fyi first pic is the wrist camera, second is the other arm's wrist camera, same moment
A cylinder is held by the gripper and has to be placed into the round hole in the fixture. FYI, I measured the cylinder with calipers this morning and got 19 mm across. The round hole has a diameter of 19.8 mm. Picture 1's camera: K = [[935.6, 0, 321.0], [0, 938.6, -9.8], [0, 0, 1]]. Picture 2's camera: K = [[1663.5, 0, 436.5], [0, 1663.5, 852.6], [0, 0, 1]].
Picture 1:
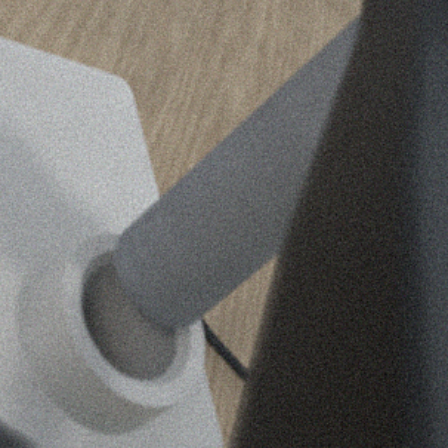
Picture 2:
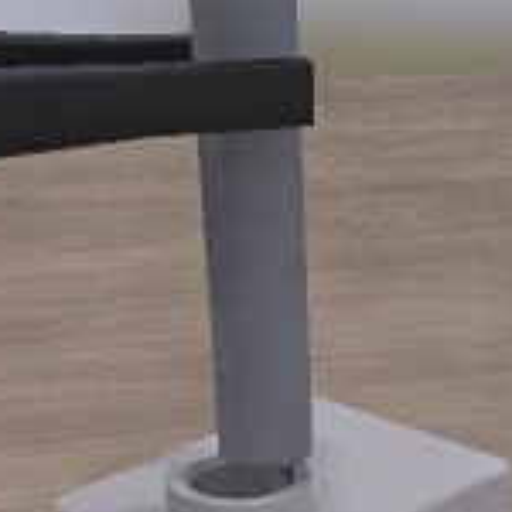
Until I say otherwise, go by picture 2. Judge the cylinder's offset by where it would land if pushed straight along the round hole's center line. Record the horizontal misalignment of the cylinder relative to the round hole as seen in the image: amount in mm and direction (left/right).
5.7 mm right
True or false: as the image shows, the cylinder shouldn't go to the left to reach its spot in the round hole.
False
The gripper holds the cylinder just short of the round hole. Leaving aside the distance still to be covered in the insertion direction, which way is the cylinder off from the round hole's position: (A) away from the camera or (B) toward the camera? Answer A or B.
A
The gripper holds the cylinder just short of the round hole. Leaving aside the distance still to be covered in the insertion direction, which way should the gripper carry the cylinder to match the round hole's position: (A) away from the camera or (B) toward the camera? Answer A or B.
B
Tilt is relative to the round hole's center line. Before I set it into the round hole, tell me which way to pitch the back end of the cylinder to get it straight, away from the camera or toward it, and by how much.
Toward the camera by 4°
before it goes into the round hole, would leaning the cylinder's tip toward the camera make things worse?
yes
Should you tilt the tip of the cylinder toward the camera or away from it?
away
